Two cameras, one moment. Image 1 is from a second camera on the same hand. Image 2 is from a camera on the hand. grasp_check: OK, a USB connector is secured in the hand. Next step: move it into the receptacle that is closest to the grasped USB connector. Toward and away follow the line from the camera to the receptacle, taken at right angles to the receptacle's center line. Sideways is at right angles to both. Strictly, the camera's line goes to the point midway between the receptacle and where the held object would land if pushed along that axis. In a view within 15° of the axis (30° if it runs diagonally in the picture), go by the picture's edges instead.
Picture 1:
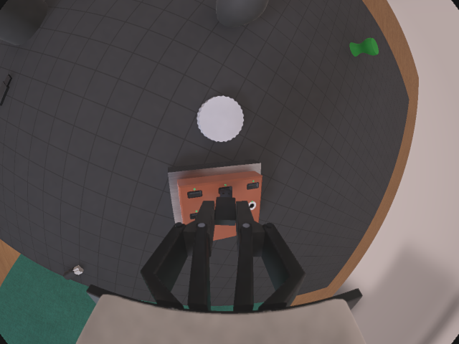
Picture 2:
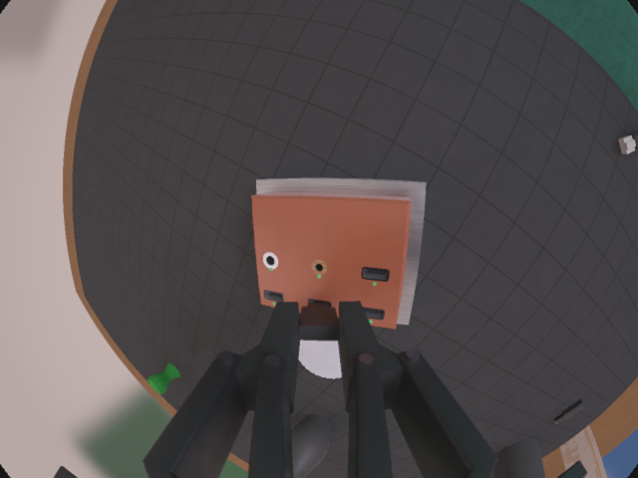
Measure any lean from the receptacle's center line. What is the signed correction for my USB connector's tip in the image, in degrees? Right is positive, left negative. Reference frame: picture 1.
-25°
